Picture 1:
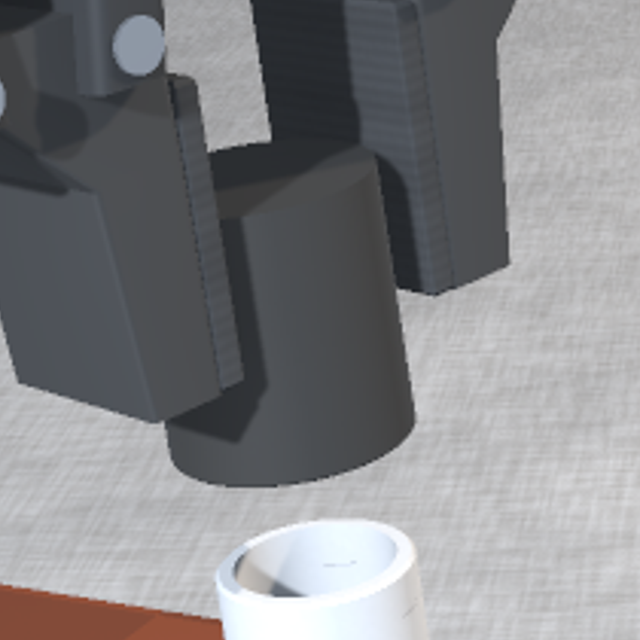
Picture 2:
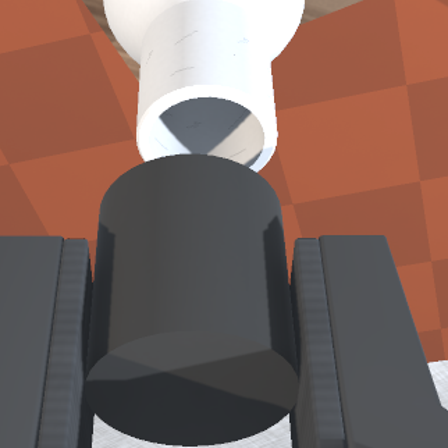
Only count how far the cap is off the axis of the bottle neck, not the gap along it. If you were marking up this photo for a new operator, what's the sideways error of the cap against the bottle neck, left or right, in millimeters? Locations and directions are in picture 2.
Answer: Left, 2.1 mm
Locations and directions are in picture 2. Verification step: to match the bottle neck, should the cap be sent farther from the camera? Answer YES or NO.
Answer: NO
